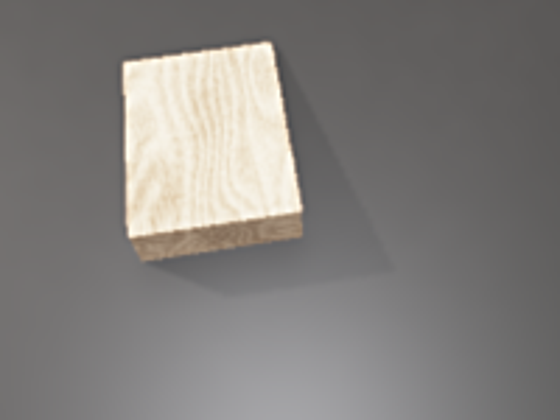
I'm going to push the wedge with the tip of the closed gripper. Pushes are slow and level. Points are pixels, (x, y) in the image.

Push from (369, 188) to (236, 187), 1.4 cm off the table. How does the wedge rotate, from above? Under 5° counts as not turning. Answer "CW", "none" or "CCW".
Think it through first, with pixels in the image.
In the image, it goes mostly left.
The center of mass is at (210, 162). Projected to the push's height, it's at (208, 154).
The push's line passes below the center of mass.
Pushing left, below the center of mass, turns it clockwise.
Answer: CW
